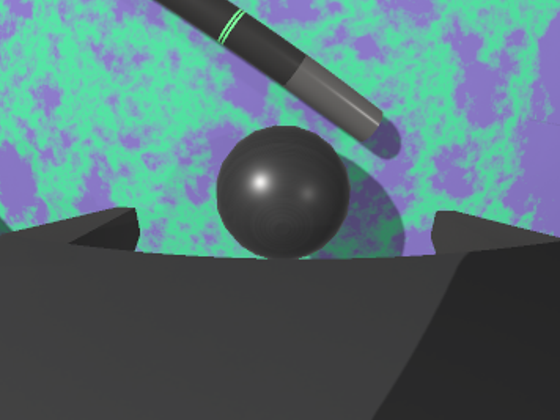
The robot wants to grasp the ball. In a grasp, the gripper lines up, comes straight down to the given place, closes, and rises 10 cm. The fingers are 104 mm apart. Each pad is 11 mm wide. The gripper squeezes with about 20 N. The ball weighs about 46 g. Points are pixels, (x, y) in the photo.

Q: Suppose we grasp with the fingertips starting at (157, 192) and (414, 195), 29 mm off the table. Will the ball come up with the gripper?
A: Yes
